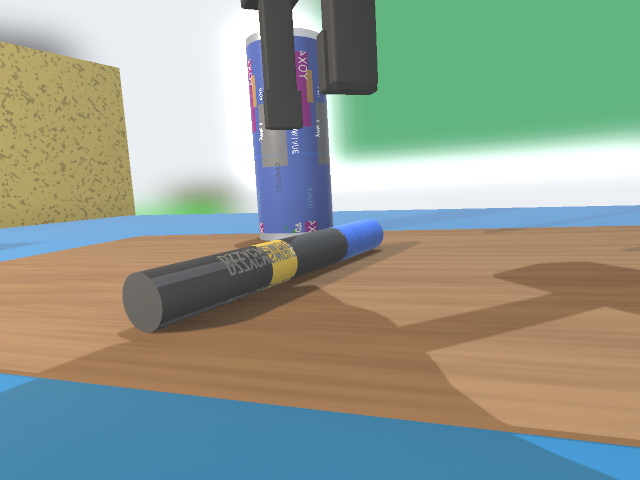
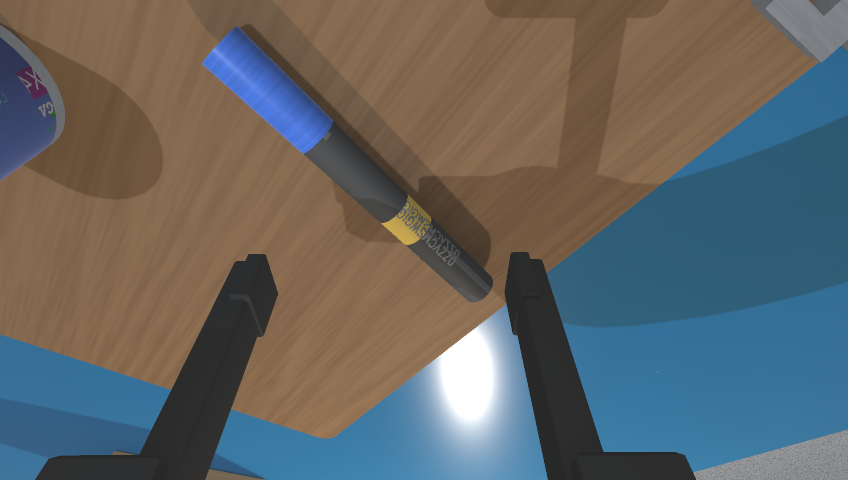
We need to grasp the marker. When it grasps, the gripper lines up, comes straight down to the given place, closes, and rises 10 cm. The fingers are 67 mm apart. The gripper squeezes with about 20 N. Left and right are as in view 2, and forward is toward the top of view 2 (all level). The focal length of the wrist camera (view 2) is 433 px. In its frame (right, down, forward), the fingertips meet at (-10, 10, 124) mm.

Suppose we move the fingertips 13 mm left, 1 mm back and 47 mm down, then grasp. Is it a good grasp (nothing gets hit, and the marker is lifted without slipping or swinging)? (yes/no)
no
